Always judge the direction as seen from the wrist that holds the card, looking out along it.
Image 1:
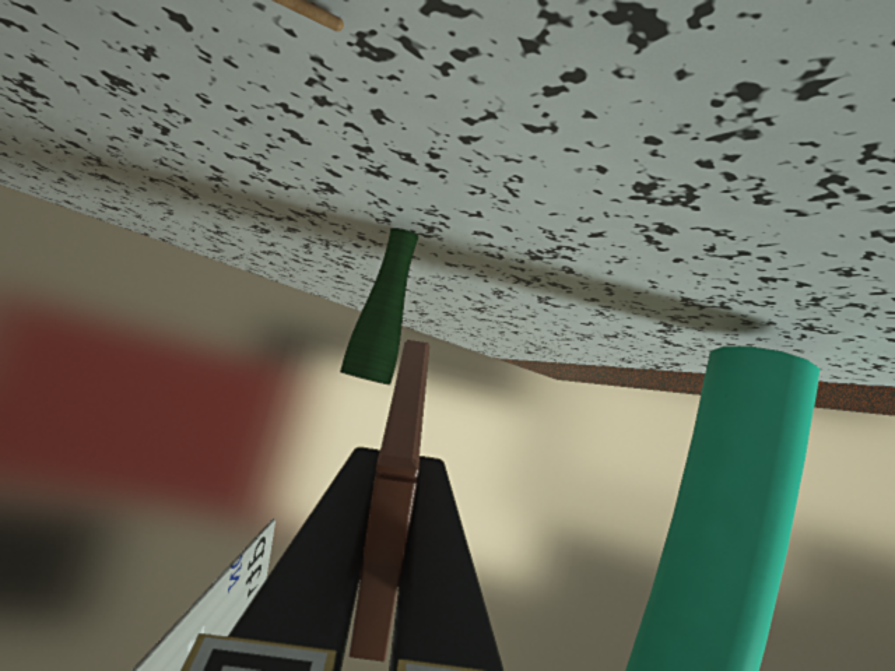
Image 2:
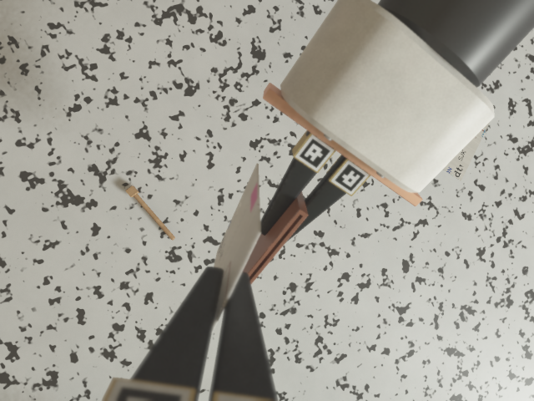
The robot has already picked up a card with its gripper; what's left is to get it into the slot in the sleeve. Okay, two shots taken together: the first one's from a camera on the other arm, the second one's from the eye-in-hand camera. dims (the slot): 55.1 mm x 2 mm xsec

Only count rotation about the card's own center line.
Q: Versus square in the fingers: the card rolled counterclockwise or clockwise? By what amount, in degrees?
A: clockwise, 13 deg
